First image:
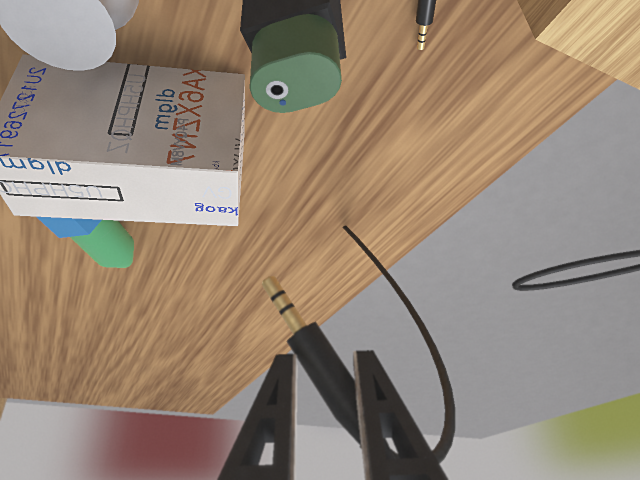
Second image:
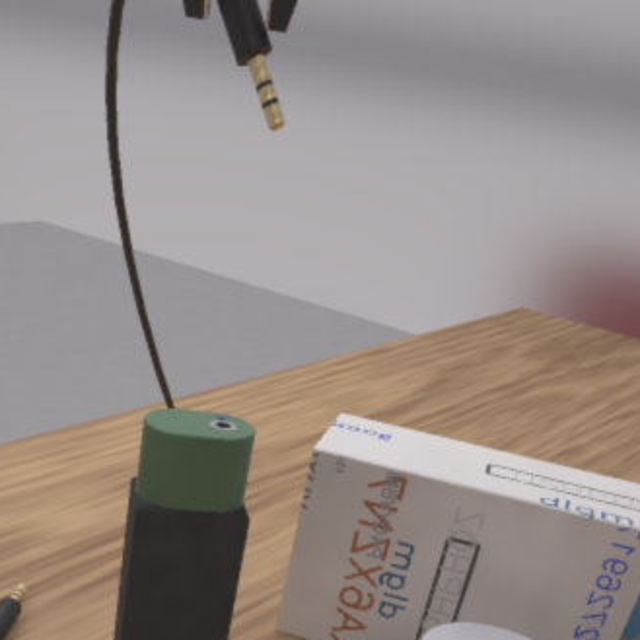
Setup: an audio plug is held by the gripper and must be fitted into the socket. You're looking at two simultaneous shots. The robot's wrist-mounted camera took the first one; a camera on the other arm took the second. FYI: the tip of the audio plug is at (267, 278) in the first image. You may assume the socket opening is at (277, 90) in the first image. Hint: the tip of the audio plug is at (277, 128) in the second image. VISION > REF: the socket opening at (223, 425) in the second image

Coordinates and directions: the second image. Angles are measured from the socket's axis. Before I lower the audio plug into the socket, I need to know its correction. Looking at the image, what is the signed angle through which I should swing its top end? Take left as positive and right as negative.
-30°

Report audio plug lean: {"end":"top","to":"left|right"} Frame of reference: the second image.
{"end":"top","to":"left"}

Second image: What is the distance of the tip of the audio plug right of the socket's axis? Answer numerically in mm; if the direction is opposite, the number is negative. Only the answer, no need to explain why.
1

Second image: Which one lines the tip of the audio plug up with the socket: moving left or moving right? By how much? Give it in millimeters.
1 mm left

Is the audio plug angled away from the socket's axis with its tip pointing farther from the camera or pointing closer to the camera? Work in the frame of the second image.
closer

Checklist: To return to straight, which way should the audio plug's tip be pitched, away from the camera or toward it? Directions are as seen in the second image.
The tip should be pitched 18° away from the camera.
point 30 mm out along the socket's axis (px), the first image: (275, 166)
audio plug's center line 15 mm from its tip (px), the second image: (253, 51)
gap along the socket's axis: 63 mm
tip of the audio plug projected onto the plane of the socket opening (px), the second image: (229, 426)
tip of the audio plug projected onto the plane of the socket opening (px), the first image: (272, 90)
